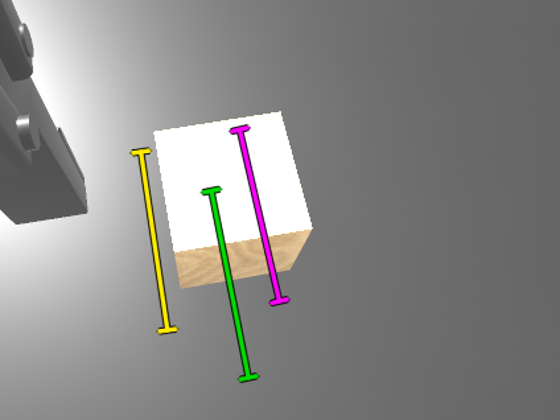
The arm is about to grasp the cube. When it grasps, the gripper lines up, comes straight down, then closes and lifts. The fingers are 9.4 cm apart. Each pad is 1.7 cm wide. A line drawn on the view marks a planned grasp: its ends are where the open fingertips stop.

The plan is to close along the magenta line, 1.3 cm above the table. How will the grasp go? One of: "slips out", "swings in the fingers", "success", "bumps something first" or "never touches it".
success
